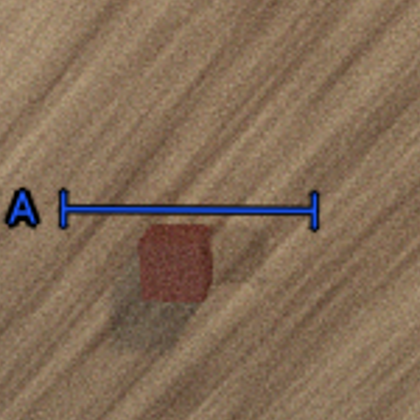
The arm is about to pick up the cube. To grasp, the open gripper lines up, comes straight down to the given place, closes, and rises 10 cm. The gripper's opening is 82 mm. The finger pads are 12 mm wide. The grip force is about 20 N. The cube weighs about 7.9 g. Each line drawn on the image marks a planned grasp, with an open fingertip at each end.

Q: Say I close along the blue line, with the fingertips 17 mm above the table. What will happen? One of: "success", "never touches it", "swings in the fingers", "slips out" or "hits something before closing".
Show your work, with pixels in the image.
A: Open fingertips: (63, 209) and (314, 210)
Way in: clear.
Between the pads: nothing. They close 4 mm to the side of it.
Answer: never touches it
